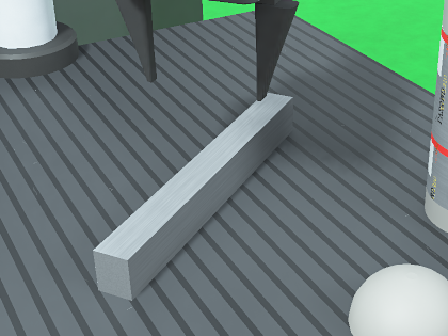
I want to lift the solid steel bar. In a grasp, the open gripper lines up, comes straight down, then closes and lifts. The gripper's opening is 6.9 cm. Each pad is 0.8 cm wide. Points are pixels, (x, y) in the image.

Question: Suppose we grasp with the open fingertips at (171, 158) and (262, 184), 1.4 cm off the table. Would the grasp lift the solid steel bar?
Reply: Yes
